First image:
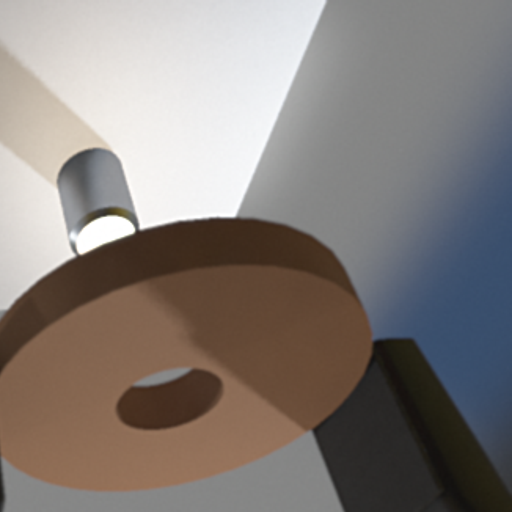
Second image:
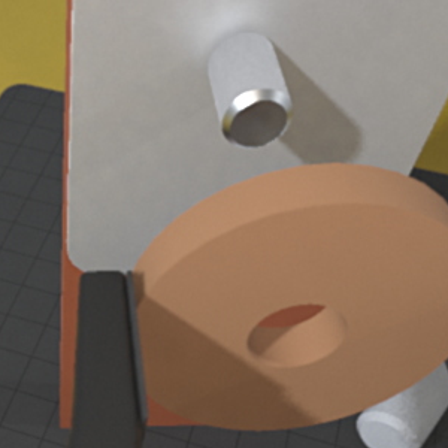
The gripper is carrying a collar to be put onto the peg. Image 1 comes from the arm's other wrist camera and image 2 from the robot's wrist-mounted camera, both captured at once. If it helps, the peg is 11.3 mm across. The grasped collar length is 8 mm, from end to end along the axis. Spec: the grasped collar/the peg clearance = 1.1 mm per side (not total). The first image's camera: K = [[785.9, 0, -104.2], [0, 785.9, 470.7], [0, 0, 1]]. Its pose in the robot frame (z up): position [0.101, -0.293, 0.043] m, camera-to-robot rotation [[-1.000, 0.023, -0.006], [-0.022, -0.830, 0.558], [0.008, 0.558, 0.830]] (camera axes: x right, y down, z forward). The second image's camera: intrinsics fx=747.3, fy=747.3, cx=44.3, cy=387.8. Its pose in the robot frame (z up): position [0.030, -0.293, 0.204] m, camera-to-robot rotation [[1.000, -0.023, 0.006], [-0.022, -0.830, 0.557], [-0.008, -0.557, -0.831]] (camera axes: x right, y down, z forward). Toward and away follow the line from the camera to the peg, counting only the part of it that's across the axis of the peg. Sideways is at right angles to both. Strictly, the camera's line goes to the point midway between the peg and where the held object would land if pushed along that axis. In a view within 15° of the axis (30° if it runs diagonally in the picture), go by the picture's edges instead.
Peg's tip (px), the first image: [105, 240]
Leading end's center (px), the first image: [156, 354]
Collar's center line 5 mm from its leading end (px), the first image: [164, 384]
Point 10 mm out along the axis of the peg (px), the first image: [116, 283]
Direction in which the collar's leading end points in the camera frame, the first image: [-0.04, -0.85, 0.52]
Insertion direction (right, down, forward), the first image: [-0.02, -0.83, 0.56]
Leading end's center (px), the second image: [285, 297]
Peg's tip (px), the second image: [258, 124]
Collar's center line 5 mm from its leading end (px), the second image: [292, 323]
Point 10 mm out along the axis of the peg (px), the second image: [270, 165]
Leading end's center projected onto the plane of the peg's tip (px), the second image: [248, 157]
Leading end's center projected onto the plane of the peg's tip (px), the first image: [115, 206]
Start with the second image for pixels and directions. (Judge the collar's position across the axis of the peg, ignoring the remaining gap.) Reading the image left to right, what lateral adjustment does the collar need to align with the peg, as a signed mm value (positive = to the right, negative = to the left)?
+2.8 mm
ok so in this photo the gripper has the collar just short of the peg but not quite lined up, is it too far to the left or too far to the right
too far to the left
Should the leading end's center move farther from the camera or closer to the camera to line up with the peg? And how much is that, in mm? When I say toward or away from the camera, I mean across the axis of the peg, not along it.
5.9 mm closer
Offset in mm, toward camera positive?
-5.9 mm
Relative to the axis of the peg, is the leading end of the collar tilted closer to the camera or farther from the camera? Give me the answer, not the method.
Farther
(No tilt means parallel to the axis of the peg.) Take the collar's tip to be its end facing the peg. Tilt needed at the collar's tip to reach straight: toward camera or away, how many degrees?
Toward, 3°
